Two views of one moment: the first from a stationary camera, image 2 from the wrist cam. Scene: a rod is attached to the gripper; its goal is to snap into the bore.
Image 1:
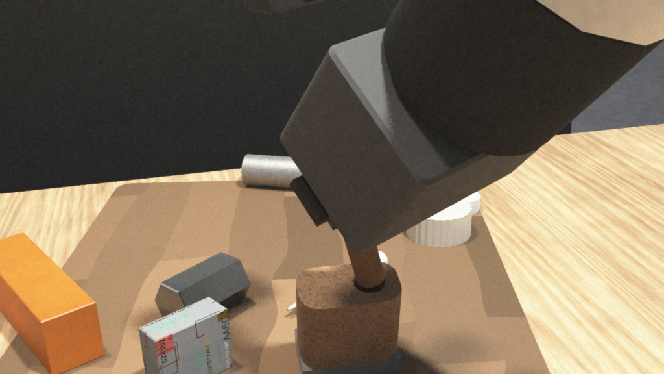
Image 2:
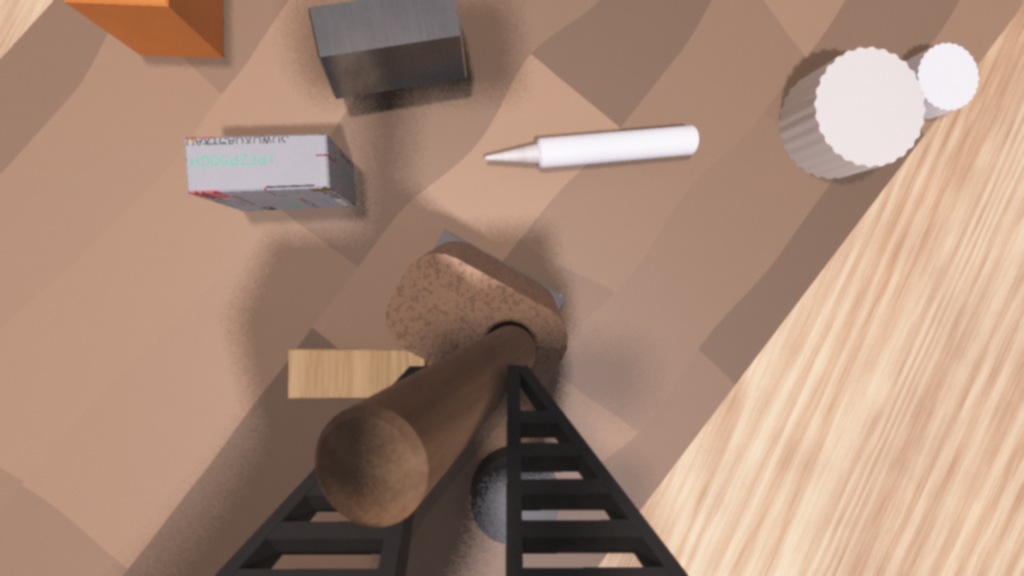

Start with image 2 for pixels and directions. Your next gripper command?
Tilt the rod's tail end 12° to the right and 8° further from the camera, pivoting on its tip. Move the rod 0.7 mm to the left and 0.5 mm nearer to the camera. Then guide it straight in.
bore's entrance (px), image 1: [369, 281]
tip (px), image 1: [370, 279]
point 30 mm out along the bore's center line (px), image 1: [371, 235]
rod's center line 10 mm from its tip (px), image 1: [366, 264]
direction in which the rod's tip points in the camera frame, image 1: [0.24, 0.79, 0.56]
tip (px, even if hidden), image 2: [511, 350]
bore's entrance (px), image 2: [509, 346]
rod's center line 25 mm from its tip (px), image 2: [490, 367]
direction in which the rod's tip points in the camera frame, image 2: [0.20, -0.04, 0.98]
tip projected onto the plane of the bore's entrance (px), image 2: [511, 348]
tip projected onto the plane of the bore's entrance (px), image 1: [370, 281]
